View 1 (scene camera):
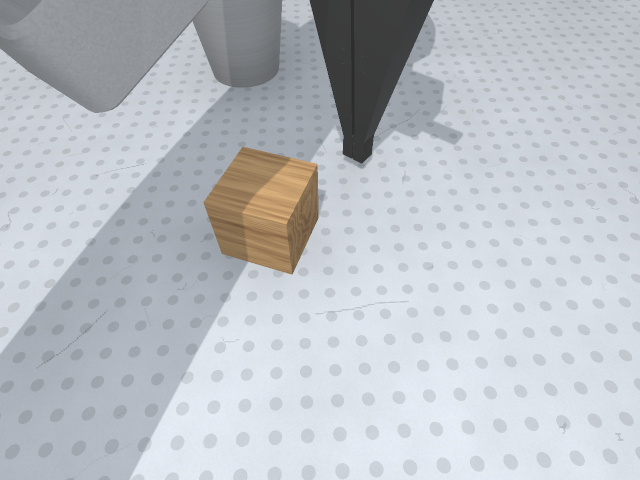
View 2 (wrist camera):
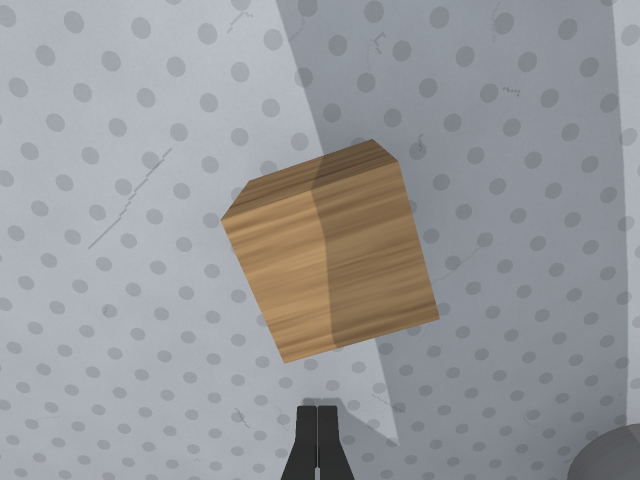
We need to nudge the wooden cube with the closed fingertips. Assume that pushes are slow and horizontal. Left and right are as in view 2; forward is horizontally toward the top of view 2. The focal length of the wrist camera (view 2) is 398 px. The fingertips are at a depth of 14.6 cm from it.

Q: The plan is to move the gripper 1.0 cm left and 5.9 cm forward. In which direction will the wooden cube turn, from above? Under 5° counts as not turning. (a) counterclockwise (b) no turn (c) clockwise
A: c

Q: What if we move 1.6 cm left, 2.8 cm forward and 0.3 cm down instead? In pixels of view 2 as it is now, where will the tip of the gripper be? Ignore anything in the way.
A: [270, 347]

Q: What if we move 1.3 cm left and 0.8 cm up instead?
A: [279, 434]
